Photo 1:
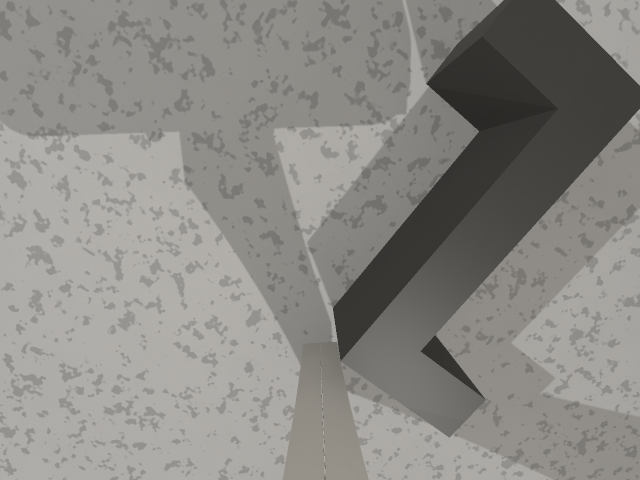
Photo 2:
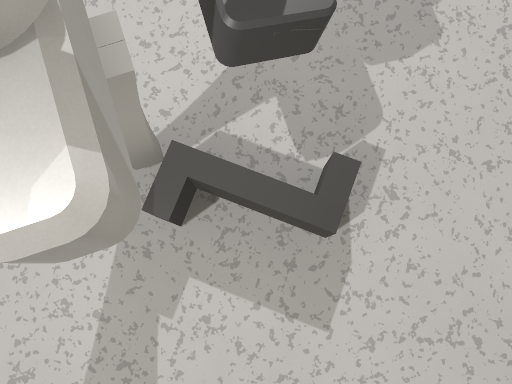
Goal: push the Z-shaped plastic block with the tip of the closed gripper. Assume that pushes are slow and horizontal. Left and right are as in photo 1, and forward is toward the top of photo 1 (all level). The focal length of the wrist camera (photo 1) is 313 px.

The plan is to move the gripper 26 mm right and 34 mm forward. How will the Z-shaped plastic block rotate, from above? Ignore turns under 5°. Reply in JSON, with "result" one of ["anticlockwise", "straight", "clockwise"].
{"result": "straight"}
